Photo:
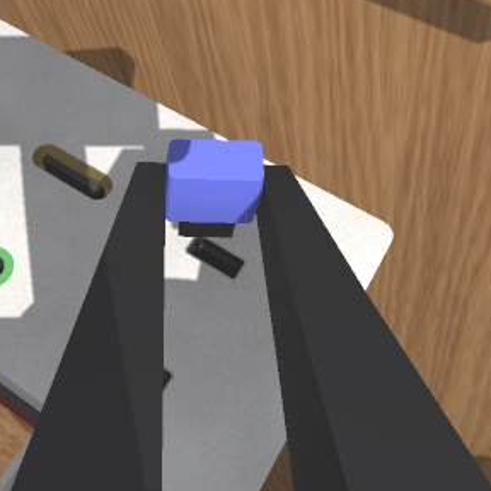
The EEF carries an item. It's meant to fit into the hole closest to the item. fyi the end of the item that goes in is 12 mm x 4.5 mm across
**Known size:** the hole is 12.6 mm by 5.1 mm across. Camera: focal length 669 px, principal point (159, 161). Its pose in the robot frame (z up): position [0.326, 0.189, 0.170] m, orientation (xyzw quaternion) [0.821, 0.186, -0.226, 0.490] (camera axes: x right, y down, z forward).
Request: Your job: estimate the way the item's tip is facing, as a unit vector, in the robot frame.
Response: [0.09, -1.00, 0.00]
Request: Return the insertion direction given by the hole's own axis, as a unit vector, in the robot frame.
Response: [0.13, -0.99, 0.00]
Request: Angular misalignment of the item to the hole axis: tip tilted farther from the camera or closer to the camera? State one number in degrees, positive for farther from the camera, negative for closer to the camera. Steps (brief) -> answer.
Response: If it were straight, the item would be seen about 25° from end-on
It's seen about 24° from end-on
Its rear end leans 25 - 24 = 1° closer to the camera, so its tip points farther from the camera
Answer: 1
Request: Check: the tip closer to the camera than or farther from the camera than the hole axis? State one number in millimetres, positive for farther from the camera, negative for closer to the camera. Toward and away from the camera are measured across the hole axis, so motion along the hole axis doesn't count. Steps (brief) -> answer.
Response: Tip at (204, 228), hole at (215, 256)
Gap along the axis ≈ 7.4 mm
Pushed straight in, it lands at (203, 241)
Its miss has a component of 13.0 px farther from the camera
Scale that way ≈ 4.01 px/mm
Offset = 13.0 / 4.01 = 3.2 mm
Answer: 3.2
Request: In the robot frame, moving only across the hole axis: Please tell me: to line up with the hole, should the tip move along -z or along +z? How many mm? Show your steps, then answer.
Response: Move right ≈ 3.0 mm, along [0.89, 0.11, -0.44]
Move farther from the camera ≈ -3.2 mm, along [-0.43, -0.06, -0.90]
z: 3.0 × -0.44 + -3.2 × -0.9 = 1.6 mm
Answer: +z, 1.6 mm
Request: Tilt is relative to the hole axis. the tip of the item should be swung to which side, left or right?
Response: right
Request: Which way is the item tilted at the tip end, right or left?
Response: Left
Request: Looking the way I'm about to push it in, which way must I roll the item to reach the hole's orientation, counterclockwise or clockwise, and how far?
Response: Clockwise, 32°.
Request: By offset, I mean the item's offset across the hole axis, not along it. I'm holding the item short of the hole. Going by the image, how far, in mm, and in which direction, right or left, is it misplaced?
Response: 3.0 mm, left
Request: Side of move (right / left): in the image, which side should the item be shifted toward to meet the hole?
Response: Right
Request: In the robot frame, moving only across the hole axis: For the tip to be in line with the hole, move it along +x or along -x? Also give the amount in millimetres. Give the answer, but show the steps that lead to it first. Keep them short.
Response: Move right ≈ 3.0 mm, along [0.89, 0.11, -0.44]
Move farther from the camera ≈ -3.2 mm, along [-0.43, -0.06, -0.90]
x: 3.0 × 0.89 + -3.2 × -0.43 = 4.0 mm
Answer: +x, 4.0 mm
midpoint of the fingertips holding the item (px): (210, 180)
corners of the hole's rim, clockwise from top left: (198, 234), (245, 261), (233, 279), (186, 251)
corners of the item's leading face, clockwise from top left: (178, 218), (231, 219), (232, 238), (177, 236)
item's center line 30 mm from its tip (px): (215, 161)
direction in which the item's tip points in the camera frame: [-0.01, 0.50, 0.87]
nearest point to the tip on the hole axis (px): (217, 243)
